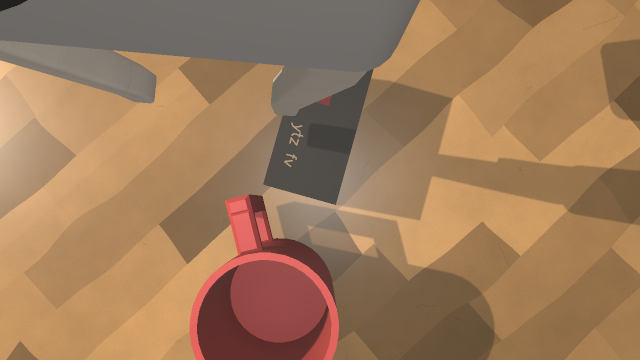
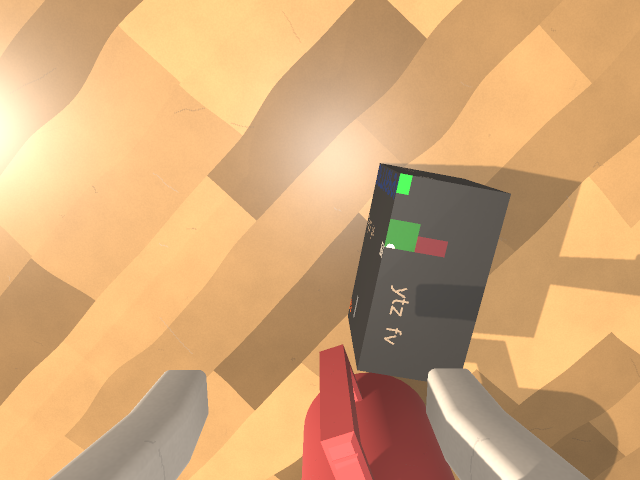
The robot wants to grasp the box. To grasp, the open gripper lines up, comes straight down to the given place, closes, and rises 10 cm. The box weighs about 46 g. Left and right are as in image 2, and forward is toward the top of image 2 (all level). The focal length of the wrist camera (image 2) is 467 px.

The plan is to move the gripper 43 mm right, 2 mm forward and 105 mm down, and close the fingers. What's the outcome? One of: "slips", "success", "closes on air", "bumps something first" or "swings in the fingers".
success

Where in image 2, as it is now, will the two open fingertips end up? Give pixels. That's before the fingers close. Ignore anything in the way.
[357, 261] and [468, 261]

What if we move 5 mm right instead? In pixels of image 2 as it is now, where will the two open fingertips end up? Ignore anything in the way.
[230, 394] and [449, 393]

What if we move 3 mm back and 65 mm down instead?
[248, 305] and [385, 304]
